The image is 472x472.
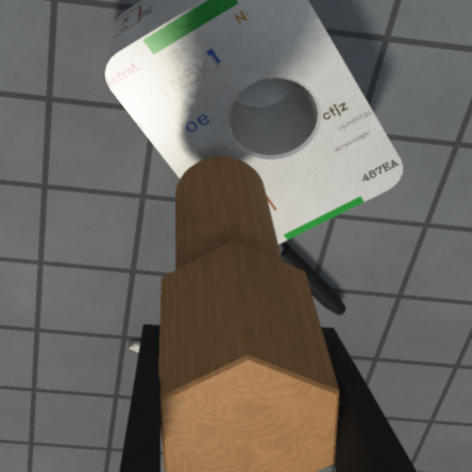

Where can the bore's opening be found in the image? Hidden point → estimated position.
(274, 119)

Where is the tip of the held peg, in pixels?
(219, 191)

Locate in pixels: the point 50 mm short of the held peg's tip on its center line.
(235, 324)

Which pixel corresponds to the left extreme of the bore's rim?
(231, 128)

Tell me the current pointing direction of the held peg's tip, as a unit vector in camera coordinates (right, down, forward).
[0.00, -0.40, 0.92]

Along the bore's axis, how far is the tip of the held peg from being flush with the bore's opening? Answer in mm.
15.8 mm

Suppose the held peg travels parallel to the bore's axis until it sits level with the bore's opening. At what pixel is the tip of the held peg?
(215, 160)

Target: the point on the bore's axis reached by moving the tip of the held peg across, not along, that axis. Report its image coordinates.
(283, 148)

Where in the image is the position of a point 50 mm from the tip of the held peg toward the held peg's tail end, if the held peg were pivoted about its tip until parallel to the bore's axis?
(237, 334)

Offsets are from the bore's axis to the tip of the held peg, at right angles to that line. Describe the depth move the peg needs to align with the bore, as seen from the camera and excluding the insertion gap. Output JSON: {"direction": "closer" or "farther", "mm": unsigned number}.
{"direction": "closer", "mm": 9.9}

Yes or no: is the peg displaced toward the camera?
No

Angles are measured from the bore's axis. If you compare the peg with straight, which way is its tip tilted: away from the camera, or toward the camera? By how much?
Away from the camera, 3 degrees

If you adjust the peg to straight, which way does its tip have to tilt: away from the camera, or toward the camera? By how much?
Toward the camera, 3 degrees
